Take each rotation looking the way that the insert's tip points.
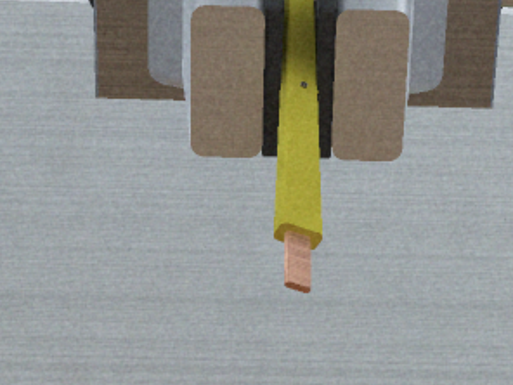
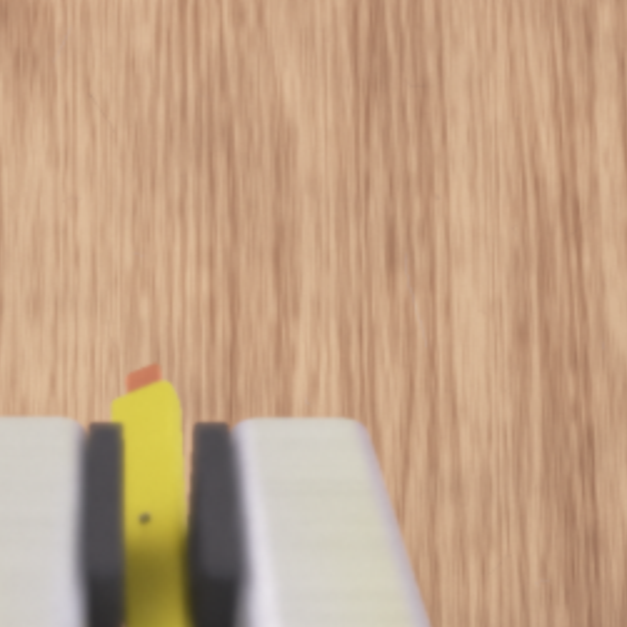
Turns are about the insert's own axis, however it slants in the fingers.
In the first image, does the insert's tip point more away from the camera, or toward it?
toward

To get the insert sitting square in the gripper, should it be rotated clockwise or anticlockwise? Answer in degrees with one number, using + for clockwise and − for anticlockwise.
23
